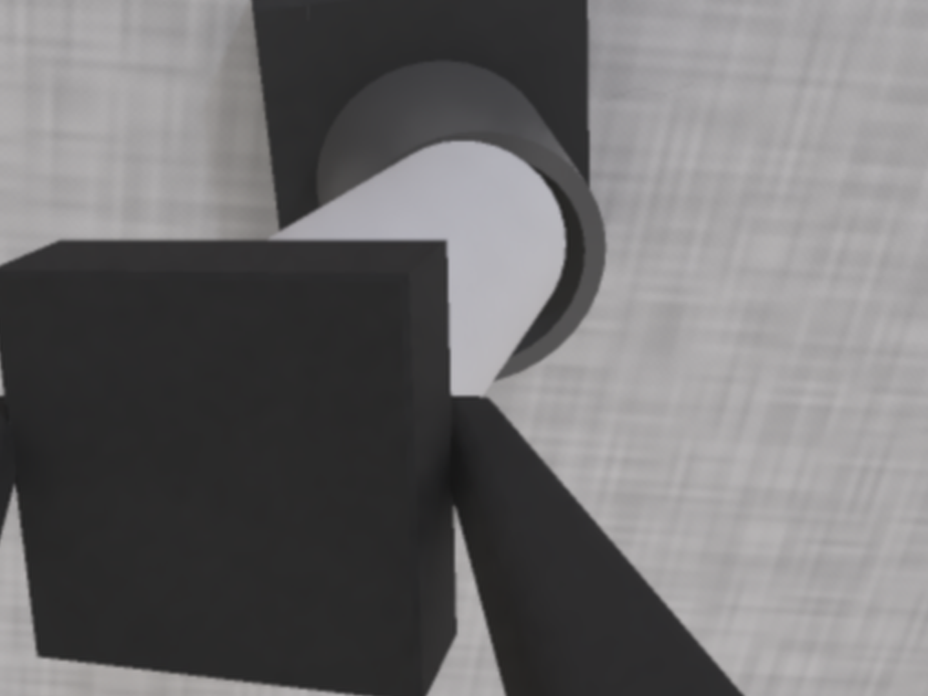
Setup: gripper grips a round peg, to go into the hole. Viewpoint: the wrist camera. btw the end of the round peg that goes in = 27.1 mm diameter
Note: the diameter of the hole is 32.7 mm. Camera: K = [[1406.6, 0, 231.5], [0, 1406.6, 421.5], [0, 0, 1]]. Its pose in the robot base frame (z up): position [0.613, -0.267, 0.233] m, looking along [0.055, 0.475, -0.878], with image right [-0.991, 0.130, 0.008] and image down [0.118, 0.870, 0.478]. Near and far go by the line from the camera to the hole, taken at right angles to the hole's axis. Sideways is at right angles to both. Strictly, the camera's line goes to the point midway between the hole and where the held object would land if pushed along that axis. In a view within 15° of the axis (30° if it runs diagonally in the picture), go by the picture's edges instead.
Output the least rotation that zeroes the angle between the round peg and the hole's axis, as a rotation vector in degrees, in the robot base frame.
[-12, -20, 0]
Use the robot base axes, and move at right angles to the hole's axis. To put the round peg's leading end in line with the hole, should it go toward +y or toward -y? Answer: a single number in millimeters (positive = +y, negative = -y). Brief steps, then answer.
Move to the right ≈ -0.1 mm, along [-0.95, -0.30, 0.00]
Move away from the viewer ≈ 7.4 mm, along [-0.30, 0.95, 0.00]
y: -0.1 × -0.3 + 7.4 × 0.95 = 7.1 mm
Answer: 7.1
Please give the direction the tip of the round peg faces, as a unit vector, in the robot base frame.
[-0.34, 0.20, -0.92]
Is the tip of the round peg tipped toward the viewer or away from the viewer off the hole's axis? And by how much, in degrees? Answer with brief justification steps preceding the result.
Tip at [461, 243]
50 mm back along its center line: [358, 340]
If it were straight, that would be at [536, 423]
The difference has a component of 124.8 px toward the viewer
At about 8.63 px/mm, that's 124.8 / 8.63 = 14.5 mm
Its rear end leans asin(14.5 / 50) = 17° that way, so its tip points away from the viewer
Answer: 17 degrees away
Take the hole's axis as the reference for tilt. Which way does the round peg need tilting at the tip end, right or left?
Left
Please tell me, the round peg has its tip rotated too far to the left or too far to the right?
Too far to the right.
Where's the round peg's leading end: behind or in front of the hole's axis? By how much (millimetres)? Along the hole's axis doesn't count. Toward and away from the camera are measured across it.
7.4 mm in front
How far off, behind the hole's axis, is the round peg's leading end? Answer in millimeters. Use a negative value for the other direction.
-7.4
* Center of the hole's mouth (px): [469, 264]
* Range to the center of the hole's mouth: 20.3 cm
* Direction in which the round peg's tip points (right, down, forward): [0.36, -0.31, 0.88]
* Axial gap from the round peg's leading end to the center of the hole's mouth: 9.3 mm
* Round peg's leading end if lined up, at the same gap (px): [480, 290]
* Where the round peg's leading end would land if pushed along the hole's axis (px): [451, 219]
